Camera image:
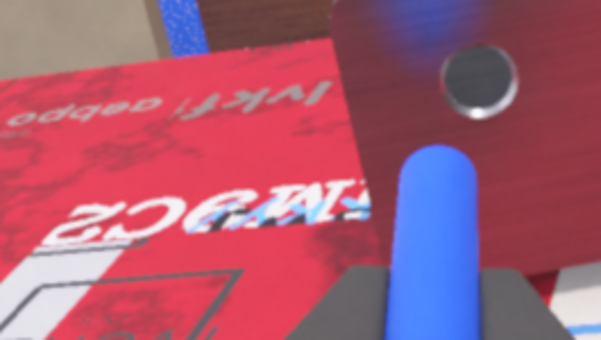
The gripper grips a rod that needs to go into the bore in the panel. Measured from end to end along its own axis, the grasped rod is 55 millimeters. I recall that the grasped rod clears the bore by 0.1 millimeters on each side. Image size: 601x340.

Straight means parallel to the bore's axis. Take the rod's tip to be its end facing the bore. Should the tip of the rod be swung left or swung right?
It should be swung left.
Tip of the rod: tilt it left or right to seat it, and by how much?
Left by 2°
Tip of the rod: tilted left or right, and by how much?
Right by 2°
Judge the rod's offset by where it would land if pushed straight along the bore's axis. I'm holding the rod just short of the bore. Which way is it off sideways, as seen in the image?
Left.
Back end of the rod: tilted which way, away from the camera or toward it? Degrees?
Away from the camera, 2°
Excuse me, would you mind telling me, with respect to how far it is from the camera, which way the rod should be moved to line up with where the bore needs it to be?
Nearer the camera
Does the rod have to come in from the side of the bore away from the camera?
Yes
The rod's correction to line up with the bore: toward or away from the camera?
Toward
